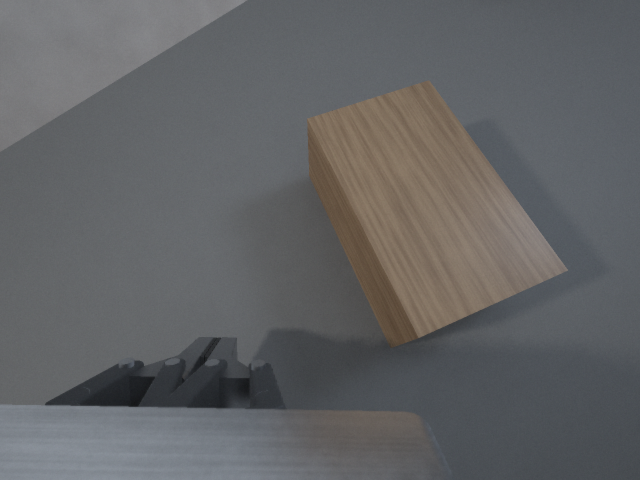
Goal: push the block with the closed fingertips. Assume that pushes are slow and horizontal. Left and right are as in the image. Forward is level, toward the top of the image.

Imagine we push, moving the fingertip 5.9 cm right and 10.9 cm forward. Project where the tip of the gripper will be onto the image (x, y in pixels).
(351, 146)

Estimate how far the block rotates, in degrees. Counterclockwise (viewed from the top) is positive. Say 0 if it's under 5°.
-20

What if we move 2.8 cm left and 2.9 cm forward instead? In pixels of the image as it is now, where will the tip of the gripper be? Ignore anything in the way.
(162, 291)

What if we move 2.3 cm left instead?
(162, 360)
